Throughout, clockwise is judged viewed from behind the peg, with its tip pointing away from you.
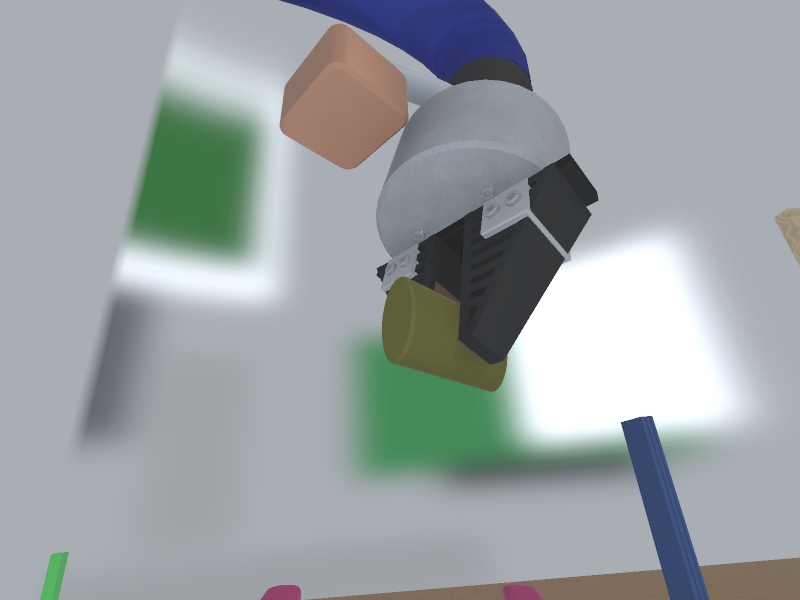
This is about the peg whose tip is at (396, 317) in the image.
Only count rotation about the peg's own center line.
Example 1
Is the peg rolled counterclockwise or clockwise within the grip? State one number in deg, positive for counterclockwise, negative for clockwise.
7
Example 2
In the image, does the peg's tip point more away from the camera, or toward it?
Toward
